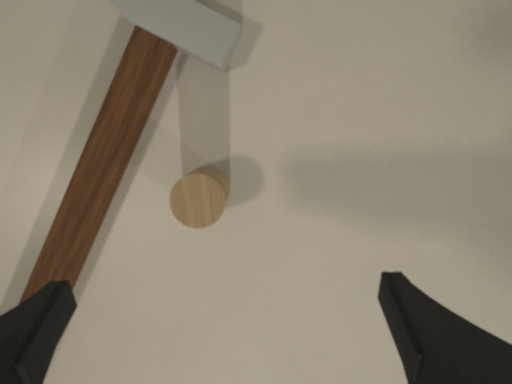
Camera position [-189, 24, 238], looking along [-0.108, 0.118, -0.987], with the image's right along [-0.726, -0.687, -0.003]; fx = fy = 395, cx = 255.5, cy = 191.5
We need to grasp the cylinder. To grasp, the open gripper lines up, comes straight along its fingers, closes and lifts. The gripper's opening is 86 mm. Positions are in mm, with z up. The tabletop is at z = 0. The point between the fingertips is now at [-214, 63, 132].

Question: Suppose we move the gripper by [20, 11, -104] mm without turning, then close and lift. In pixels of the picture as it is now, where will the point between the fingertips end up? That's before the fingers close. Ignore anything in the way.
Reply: [200, 200]

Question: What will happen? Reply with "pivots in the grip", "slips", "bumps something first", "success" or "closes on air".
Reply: success

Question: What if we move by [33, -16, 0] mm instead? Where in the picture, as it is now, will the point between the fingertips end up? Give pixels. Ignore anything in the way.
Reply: [176, 167]

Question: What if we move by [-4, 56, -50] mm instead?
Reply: [152, 337]

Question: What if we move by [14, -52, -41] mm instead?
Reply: [302, 120]
